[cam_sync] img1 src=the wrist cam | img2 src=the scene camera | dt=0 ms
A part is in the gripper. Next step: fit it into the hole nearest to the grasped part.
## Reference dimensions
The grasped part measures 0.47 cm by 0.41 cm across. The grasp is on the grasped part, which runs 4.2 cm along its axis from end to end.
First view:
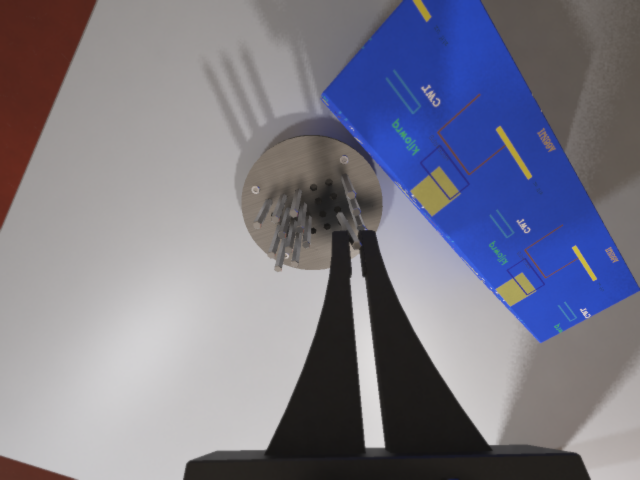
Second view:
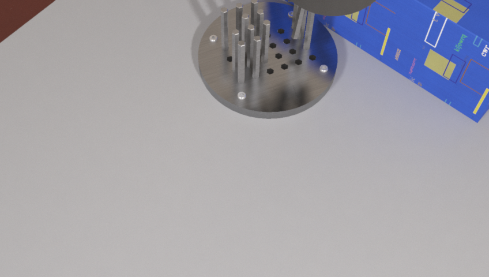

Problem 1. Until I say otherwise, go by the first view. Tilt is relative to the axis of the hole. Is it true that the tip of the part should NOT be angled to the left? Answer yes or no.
yes
